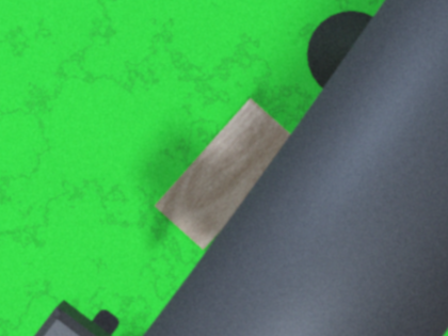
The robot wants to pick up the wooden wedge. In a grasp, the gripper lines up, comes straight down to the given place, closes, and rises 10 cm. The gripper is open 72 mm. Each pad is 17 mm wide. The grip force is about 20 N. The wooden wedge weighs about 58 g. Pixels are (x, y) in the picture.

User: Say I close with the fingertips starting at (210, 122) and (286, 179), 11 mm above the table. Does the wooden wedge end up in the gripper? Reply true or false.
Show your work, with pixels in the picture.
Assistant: Way in: clear.
The fingers overlap it by 17 mm from their tips.
Width at the pads: 50 mm
Once gripped, the pads press on it about 5° from head-on.
Weight: about 58 g
Center of mass: (239, 160), 10 mm horizontally from the middle of where it's gripped
The pads can hold that.
Answer: true
